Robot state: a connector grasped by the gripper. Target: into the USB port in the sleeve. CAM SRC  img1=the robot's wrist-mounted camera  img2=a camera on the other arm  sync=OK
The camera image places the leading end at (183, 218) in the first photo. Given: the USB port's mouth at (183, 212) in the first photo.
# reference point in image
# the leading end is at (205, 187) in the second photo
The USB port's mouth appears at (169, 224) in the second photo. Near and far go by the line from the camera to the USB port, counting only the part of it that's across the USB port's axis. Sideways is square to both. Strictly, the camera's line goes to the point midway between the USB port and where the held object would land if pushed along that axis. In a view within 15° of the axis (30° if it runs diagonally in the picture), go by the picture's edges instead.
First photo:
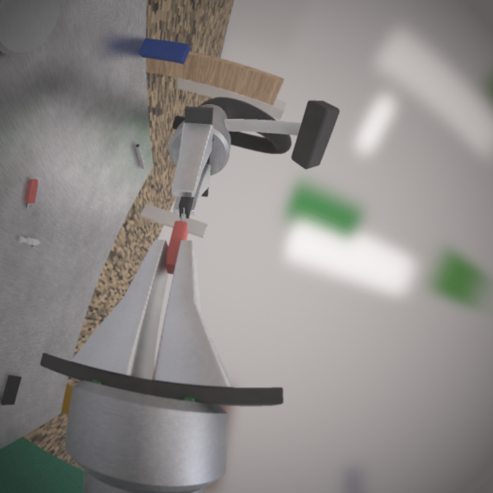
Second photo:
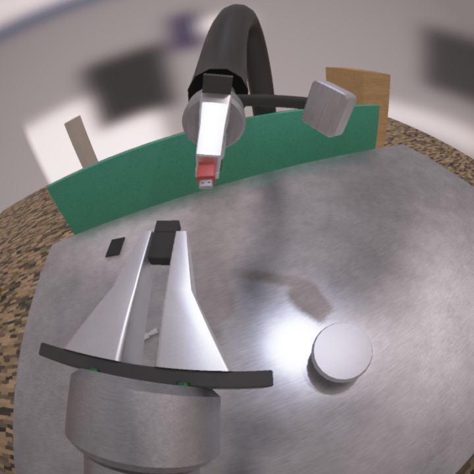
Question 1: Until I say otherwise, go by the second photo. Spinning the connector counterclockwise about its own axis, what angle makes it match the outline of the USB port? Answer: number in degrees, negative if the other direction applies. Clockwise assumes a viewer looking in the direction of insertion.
+1.7

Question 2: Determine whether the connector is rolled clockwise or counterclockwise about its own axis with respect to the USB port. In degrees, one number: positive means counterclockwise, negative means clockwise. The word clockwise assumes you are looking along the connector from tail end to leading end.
-1.7

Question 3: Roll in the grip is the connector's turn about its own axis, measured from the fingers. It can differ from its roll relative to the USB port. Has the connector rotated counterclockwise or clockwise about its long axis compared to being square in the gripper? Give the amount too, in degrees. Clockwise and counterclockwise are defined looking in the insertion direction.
clockwise, 7.7°

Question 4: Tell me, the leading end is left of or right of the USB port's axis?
right

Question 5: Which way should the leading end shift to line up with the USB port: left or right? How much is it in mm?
left, 16.8 mm

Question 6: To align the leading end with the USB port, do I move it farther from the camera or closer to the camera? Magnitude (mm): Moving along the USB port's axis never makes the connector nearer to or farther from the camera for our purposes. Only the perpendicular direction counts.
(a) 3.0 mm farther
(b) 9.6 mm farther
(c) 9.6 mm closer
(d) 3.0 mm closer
b

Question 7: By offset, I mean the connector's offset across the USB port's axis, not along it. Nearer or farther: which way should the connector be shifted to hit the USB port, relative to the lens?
Farther
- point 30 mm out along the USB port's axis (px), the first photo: (175, 246)
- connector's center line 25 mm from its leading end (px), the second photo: (207, 164)
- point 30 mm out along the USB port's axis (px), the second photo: (177, 188)
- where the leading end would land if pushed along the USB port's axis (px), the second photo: (202, 217)
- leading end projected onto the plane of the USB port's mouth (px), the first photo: (190, 191)
